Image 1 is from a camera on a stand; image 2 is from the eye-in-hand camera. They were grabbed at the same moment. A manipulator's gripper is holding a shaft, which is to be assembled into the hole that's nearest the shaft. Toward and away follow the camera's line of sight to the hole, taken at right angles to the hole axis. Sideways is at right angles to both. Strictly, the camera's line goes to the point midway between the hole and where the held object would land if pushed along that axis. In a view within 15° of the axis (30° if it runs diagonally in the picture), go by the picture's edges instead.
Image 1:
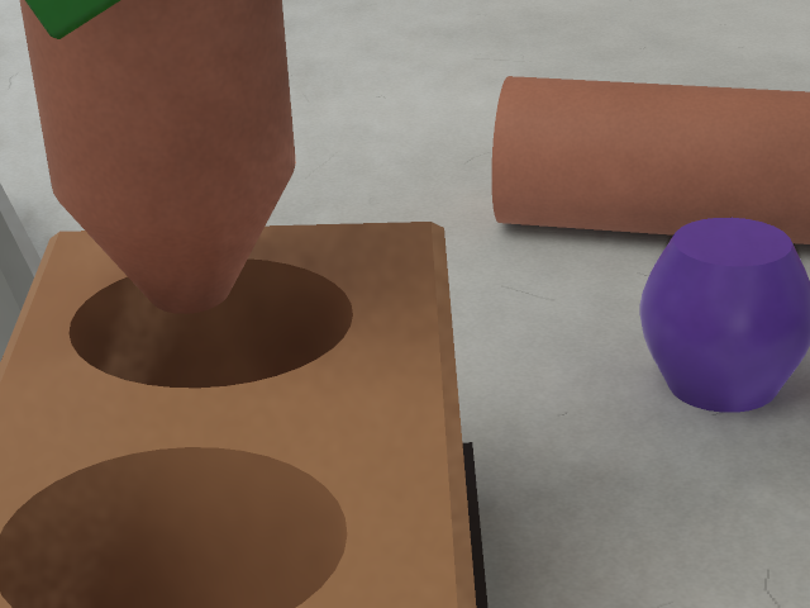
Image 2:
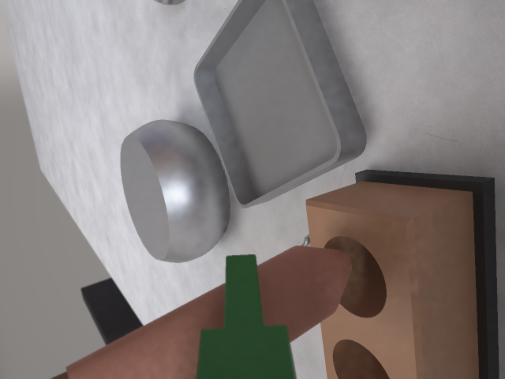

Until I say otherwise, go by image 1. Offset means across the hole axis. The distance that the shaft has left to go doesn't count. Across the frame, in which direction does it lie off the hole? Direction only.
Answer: left
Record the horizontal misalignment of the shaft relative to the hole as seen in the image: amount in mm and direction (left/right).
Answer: 2.4 mm left
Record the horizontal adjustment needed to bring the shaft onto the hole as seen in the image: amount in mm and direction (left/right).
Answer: 2.4 mm right
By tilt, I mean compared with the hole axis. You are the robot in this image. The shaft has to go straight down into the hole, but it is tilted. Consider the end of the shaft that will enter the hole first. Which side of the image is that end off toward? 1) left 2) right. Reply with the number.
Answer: 2
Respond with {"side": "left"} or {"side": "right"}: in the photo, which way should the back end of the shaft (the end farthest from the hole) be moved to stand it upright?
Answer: {"side": "right"}
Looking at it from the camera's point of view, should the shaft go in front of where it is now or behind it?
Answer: front
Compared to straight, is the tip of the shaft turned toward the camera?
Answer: No
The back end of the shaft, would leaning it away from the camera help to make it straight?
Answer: Yes
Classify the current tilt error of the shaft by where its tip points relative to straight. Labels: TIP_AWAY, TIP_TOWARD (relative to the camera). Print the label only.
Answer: TIP_AWAY
